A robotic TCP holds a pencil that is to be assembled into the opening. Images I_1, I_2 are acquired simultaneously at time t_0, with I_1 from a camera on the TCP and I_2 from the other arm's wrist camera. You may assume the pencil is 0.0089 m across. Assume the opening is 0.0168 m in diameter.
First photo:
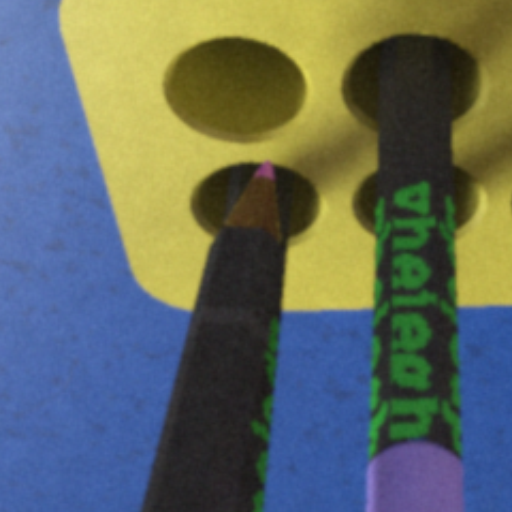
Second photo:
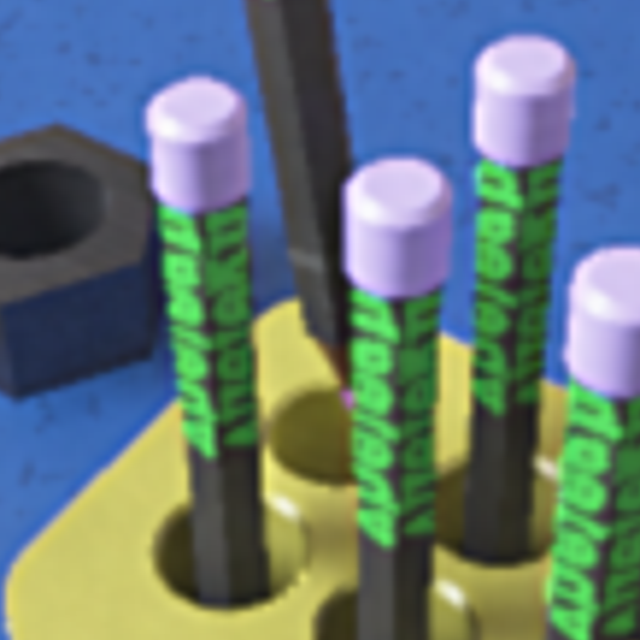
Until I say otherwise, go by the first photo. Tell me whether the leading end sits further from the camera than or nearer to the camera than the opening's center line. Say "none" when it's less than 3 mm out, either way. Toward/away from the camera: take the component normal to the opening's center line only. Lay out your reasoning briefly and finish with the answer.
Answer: The first photo: leading end at (268, 162), opening at (238, 91)
The second photo: leading end at (353, 403), opening at (339, 430)
Let g be the gap along the axis, d the offset away from the first photo's camera, and s the offset to the right in the first photo
s ≈ 4.6 mm
In the first photo it looks 7.9 mm out along the axis: 0.7 g + 0.72 d - 0.01 s = 7.9
In the second photo it looks 3.1 mm out along the axis: 0.69 g - 0.5 d - 0.52 s = 3.1
Solving: g = 9.4 mm, d = 1.9 mm
Answer: none
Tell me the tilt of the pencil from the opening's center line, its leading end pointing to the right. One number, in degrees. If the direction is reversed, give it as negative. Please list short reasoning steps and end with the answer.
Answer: Leading end at (268, 162)
30 mm back along its center line: (217, 381)
If it were straight, that would be at (243, 373)
The difference has a component of 25.6 px to the left
At about 9.79 px/mm, that's 25.6 / 9.79 = 2.6 mm
Its tail end leans asin(2.6 / 30) = 5° that way, so its leading end points to the right
Answer: 5
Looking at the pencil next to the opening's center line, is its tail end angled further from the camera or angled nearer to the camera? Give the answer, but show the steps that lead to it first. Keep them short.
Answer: If it were straight, the pencil would be seen about 47° from end-on
It's seen about 51° from end-on
Its tail end leans 51 - 47 = 4° further from the camera, so its leading end points nearer to the camera
Answer: Further
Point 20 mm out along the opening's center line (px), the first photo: (221, 214)
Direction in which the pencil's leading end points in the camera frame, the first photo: [0.06, -0.73, 0.68]
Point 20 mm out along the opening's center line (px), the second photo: (337, 306)
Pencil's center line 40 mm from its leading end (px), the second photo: (307, 119)
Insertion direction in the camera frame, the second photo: [0.04, 0.74, 0.67]
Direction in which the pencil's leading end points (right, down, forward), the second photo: [0.15, 0.74, 0.65]
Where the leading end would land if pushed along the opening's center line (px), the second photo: (354, 459)
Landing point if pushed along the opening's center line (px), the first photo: (274, 108)
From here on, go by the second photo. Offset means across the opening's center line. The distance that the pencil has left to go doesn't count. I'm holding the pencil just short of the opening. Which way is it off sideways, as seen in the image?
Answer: Right.
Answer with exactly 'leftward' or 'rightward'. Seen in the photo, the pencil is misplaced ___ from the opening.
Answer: rightward
